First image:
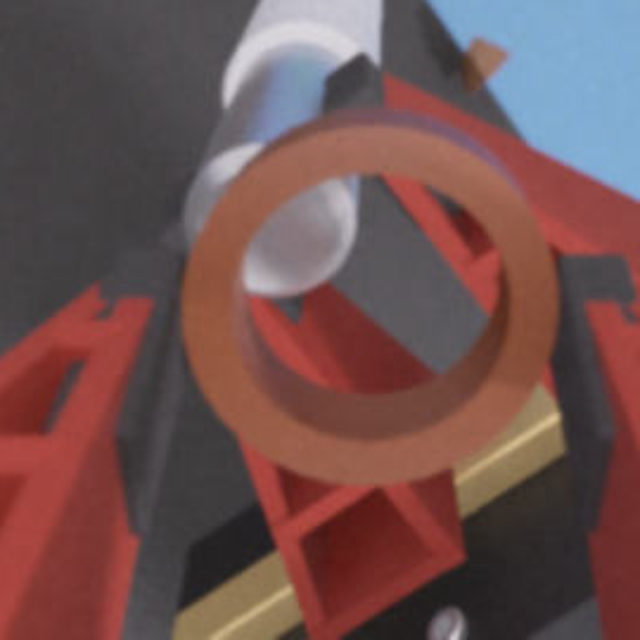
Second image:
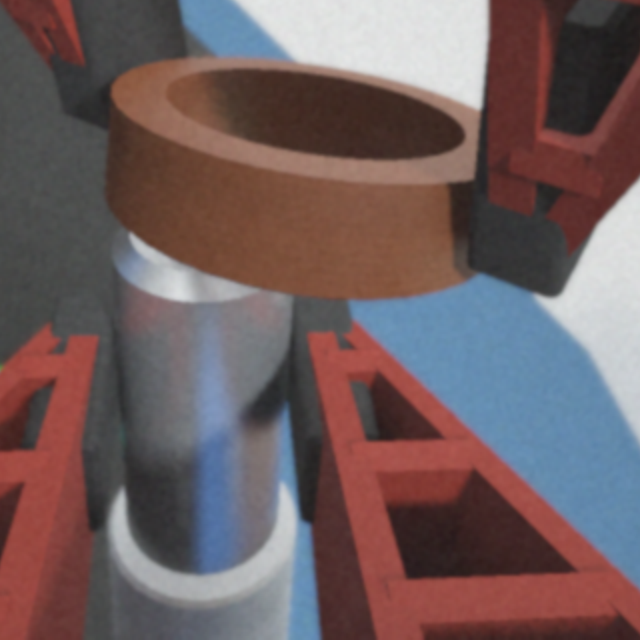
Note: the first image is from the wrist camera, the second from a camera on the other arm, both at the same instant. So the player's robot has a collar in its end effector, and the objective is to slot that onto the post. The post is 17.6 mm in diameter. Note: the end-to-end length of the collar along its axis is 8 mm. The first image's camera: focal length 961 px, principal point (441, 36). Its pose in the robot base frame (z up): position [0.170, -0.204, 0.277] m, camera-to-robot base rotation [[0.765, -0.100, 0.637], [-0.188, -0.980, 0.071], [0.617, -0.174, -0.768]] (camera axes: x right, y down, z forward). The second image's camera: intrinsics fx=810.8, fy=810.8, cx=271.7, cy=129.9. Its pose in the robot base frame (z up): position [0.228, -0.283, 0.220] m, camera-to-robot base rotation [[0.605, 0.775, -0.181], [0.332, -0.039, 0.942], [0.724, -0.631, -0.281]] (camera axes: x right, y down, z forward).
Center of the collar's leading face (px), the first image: (373, 274)
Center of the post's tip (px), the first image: (267, 230)
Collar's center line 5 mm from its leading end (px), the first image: (372, 294)
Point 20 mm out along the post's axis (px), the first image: (238, 347)
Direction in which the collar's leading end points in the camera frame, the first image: [-0.06, -0.12, 0.99]
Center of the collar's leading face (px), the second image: (300, 203)
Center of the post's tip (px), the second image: (204, 229)
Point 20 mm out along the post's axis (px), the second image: (205, 28)
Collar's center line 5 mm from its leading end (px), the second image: (309, 147)
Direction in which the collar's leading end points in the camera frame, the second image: [-0.13, 0.95, 0.30]
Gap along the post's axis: 7.2 mm
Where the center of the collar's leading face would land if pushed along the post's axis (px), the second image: (296, 273)
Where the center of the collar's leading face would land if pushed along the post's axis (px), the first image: (374, 237)

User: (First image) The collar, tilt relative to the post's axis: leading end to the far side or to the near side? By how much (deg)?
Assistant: 9° to the far side

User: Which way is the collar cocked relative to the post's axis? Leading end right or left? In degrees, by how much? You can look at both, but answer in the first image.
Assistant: 1° right

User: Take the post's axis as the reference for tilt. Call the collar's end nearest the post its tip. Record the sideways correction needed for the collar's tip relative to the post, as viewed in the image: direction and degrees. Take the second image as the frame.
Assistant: Right, 5°

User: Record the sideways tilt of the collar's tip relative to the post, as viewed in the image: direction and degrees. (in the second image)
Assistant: Left, 5°
